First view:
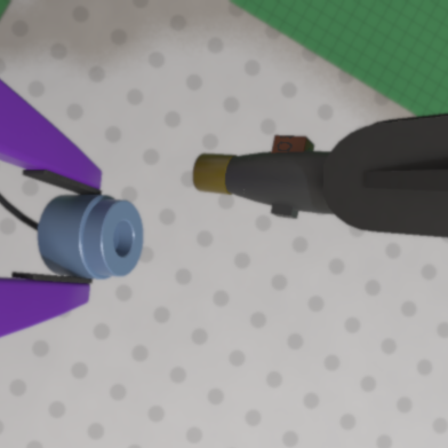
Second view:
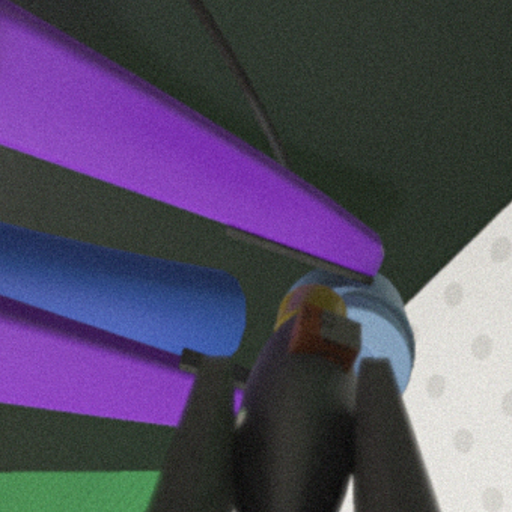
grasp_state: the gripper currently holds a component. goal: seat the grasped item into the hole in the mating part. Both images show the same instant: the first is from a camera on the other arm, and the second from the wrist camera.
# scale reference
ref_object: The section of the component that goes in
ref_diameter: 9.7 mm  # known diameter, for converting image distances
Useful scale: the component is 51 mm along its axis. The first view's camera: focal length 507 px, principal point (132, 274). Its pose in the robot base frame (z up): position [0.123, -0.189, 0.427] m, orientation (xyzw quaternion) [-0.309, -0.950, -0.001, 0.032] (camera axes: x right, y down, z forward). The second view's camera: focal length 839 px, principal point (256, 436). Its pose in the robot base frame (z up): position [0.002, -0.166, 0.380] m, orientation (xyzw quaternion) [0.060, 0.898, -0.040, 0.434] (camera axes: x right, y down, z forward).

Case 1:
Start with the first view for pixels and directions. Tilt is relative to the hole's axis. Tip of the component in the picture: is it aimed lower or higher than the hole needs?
higher
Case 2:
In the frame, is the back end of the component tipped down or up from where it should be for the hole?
down
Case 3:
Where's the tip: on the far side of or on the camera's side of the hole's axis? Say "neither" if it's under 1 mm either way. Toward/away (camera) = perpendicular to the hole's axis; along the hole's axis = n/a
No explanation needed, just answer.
camera's side
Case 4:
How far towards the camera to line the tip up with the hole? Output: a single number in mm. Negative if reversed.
-11.0
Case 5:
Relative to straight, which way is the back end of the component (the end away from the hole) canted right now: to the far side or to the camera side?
Camera side
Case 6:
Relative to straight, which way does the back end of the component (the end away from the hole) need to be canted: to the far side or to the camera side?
Far side
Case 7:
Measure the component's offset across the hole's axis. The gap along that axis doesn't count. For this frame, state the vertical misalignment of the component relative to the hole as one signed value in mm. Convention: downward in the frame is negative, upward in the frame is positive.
+18.6 mm
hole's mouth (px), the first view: (124, 238)
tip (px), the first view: (201, 172)
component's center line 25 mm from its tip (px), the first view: (299, 180)
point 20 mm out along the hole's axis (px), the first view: (182, 242)
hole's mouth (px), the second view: (347, 369)
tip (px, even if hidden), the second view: (313, 315)
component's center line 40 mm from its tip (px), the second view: (290, 477)
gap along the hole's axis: 30.1 mm
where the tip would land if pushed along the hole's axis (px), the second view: (311, 258)
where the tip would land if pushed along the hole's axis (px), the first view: (104, 174)
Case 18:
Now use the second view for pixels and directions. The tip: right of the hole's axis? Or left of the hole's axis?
left
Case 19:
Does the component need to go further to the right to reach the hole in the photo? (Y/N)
Y
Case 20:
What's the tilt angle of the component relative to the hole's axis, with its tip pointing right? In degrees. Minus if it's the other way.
+5
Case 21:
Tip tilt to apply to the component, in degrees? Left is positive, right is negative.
+5°
